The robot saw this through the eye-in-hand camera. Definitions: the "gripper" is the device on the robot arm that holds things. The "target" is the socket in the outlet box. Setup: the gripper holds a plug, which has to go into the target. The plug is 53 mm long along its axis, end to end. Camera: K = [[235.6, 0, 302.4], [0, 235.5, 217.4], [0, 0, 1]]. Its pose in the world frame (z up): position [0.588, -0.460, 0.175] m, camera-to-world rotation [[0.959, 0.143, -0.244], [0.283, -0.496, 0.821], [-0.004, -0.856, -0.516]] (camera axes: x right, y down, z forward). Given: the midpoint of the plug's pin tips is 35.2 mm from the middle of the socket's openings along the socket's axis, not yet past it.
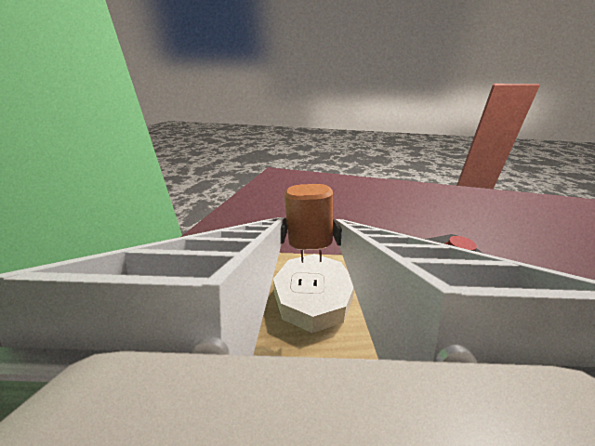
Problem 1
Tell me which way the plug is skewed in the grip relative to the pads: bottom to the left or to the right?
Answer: right
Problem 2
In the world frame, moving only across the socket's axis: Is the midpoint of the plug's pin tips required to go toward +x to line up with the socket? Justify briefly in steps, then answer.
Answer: Move to the right ≈ -2.8 mm, along [0.97, 0.25, 0.00]
Move away from the viewer ≈ 12.2 mm, along [-0.25, 0.97, 0.00]
x: -2.8 × 0.97 + 12.2 × -0.25 = -5.8 mm
=> no
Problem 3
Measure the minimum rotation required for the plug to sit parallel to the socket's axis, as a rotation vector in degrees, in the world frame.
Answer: [4, 4, 0]
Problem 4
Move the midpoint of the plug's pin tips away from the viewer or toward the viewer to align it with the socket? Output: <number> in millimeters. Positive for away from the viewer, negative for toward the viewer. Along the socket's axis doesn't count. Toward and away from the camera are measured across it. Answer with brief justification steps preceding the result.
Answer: Bottom at (311, 260), socket at (307, 282)
Gap along the axis ≈ 35.2 mm
Pushed straight in, it lands at (310, 294)
Its miss has a component of 11.5 px toward the viewer
Scale that way ≈ 0.94 px/mm
Offset = 11.5 / 0.94 = 12.2 mm
=> 12.2
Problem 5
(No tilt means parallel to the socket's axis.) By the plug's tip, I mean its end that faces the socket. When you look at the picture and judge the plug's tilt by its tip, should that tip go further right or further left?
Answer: The tip should go further left.
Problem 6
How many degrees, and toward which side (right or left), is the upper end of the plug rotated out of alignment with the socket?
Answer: 3° to the left
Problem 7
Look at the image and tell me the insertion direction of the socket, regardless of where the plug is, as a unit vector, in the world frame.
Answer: [0.00, 0.00, -1.00]
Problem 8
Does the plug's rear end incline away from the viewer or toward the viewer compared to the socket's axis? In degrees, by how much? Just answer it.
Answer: 5° away
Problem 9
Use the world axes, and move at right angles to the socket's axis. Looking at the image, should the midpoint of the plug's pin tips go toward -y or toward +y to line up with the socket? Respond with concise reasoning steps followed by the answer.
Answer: Move to the right ≈ -2.8 mm, along [0.97, 0.25, 0.00]
Move away from the viewer ≈ 12.2 mm, along [-0.25, 0.97, 0.00]
y: -2.8 × 0.25 + 12.2 × 0.97 = 11.1 mm
=> +y
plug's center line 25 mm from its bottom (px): (310, 229)
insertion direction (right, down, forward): [0.00, 0.86, 0.52]
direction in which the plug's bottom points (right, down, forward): [0.05, 0.90, 0.43]
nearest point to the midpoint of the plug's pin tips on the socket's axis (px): (307, 249)
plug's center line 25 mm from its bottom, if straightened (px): (312, 231)
